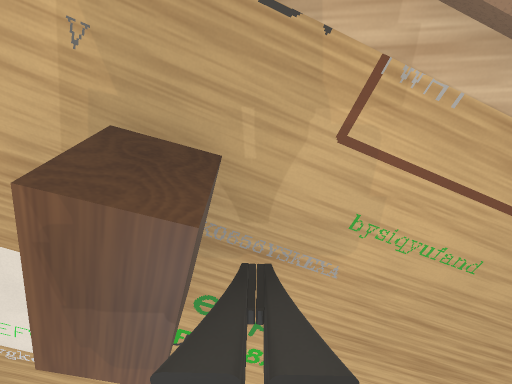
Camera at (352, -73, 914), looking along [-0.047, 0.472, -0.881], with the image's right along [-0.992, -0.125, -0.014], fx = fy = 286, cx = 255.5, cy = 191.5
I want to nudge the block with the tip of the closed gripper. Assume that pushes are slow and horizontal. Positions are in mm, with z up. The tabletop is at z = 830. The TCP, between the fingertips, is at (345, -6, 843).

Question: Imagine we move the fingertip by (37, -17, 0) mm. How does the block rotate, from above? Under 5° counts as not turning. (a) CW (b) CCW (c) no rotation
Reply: b
